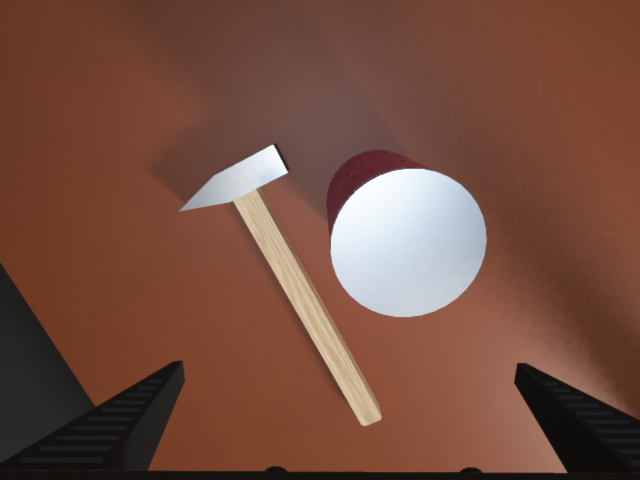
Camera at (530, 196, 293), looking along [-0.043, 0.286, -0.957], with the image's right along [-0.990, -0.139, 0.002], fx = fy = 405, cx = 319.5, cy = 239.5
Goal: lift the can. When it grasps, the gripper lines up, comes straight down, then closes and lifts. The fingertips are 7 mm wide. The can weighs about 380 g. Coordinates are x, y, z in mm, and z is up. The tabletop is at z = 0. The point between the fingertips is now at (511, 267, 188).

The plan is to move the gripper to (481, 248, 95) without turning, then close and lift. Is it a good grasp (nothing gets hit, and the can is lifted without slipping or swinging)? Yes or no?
Yes
